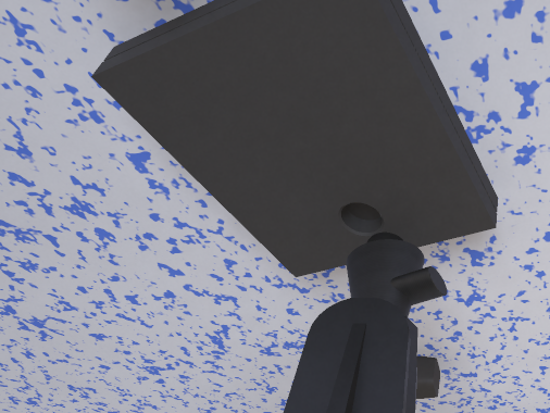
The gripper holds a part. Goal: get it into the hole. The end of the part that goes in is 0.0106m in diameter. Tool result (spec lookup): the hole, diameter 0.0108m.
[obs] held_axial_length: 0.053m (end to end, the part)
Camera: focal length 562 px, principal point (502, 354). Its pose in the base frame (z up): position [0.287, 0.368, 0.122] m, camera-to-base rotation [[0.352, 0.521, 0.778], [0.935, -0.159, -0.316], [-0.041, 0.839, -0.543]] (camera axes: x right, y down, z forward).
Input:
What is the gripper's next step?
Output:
Tilt the part's tail end 5 deg left, pivoting on its leading end. Shift the part 8 mm left and 2 mm toward the camera. Then slide it straight in.
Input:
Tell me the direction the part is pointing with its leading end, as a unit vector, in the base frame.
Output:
[-0.05, -0.08, -1.00]
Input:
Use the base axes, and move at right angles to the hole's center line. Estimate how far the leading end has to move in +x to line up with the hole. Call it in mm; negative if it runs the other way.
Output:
-6
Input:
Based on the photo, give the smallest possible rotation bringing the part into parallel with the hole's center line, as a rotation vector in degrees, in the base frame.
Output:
[5, -3, 0]
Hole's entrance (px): (361, 219)
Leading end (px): (386, 245)
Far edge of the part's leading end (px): (383, 257)
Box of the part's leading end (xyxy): [367, 232, 405, 258]
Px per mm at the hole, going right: 3.9
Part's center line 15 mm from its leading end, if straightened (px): (377, 288)
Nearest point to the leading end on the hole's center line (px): (357, 233)
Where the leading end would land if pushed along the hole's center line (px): (389, 232)
